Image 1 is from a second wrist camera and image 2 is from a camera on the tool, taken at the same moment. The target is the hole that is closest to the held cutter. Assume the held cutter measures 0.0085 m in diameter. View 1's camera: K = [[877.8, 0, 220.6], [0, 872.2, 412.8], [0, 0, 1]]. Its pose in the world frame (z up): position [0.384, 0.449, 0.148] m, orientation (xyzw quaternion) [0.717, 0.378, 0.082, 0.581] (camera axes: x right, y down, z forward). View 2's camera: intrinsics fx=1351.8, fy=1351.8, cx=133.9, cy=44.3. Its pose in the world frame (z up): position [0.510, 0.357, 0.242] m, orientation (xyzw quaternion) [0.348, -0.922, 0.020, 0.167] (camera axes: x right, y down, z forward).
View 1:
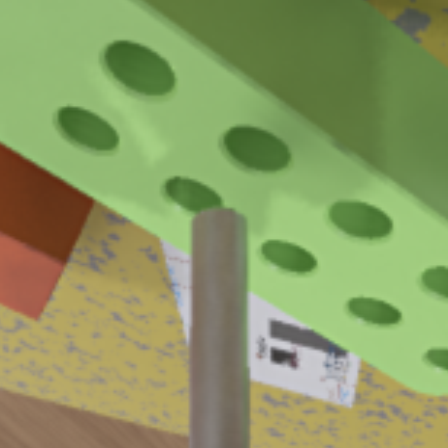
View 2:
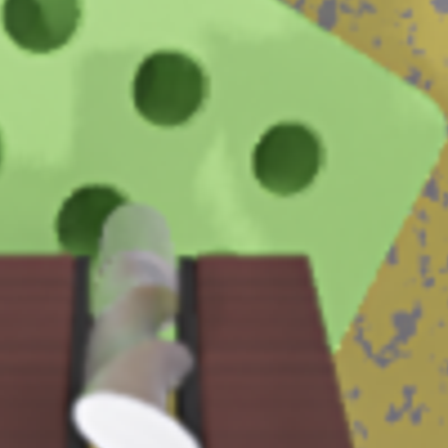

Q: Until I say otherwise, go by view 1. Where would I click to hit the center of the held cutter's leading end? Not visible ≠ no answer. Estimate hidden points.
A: (219, 217)

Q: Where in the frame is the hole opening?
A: (255, 152)

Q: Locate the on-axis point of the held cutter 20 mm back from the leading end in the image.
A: (219, 344)

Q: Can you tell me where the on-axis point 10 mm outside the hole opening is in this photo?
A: (234, 206)

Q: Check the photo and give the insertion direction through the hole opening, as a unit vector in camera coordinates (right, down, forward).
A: [0.32, -0.89, 0.31]

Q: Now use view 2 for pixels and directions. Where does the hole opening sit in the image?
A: (95, 224)

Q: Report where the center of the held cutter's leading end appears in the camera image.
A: (136, 235)

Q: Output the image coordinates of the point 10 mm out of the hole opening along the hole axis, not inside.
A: (118, 240)

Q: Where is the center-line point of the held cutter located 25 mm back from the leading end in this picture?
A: (136, 270)

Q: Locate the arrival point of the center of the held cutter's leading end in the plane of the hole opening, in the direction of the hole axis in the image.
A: (107, 216)

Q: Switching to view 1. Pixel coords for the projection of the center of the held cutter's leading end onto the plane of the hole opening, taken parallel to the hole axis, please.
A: (244, 153)

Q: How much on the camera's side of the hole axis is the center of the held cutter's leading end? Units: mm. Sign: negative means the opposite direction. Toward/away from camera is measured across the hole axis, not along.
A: -1.3

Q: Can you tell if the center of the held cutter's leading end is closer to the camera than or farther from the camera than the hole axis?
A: Farther

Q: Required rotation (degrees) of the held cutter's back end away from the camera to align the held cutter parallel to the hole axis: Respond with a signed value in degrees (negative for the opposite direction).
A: -0.7

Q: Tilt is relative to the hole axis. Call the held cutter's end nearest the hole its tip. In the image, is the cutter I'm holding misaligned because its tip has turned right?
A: No

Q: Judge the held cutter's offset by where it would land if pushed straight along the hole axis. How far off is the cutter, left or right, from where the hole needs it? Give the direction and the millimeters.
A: 1.5 mm left

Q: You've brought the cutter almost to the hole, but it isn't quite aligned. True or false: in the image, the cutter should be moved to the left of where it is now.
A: False
